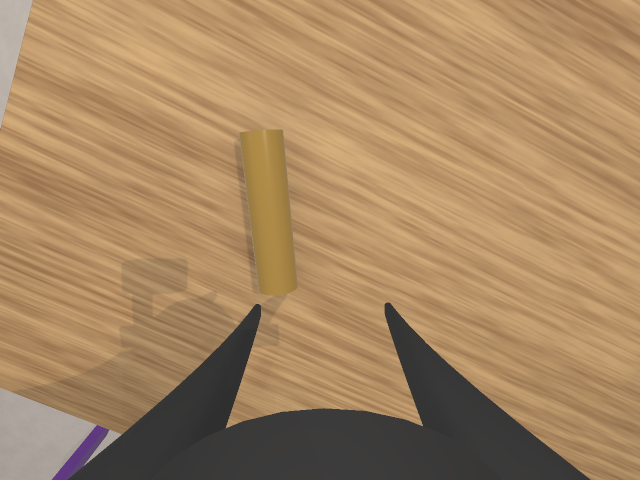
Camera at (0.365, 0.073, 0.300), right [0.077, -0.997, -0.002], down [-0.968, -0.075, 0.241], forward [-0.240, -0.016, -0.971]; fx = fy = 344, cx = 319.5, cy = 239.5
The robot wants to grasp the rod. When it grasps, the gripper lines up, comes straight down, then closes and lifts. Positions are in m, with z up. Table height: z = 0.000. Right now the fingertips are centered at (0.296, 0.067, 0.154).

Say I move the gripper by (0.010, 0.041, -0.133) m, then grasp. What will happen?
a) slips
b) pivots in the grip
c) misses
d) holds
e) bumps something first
d
